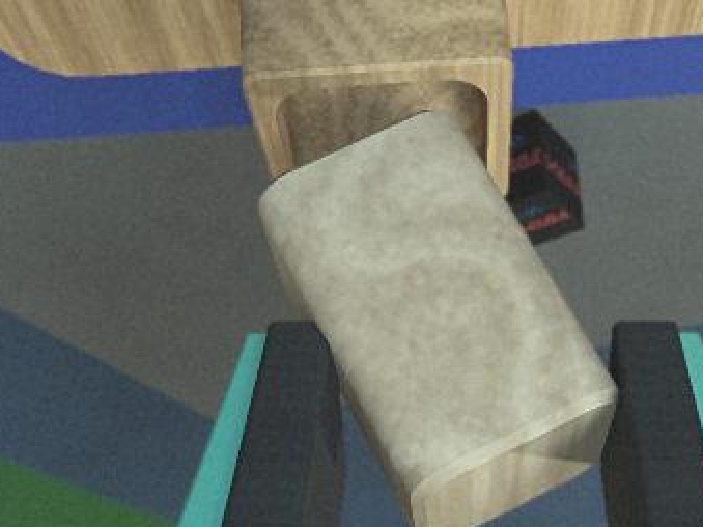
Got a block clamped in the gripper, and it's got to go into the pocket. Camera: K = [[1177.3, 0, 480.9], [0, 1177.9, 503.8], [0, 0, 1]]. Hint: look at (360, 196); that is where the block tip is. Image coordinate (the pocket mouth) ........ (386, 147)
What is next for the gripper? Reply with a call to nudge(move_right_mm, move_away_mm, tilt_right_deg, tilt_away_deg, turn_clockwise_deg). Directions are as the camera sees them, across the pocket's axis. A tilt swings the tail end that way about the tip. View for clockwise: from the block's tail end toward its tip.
nudge(2.7, 5.9, -23, 2, 0)
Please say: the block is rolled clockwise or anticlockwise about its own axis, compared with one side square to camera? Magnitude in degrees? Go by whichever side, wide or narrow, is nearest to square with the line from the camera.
clockwise, 11°
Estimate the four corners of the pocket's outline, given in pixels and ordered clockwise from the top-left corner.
(268, 91), (489, 76), (487, 193), (299, 207)
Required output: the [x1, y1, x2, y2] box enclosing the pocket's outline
[268, 76, 489, 207]
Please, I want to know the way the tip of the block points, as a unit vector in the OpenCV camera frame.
[-0.47, -0.85, 0.25]
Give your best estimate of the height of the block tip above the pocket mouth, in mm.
9 mm
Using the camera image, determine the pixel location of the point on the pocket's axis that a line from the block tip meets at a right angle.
(392, 229)
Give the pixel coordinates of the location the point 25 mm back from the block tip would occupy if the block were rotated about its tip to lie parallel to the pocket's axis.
(377, 465)
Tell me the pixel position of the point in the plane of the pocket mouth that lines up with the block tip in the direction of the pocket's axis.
(355, 110)
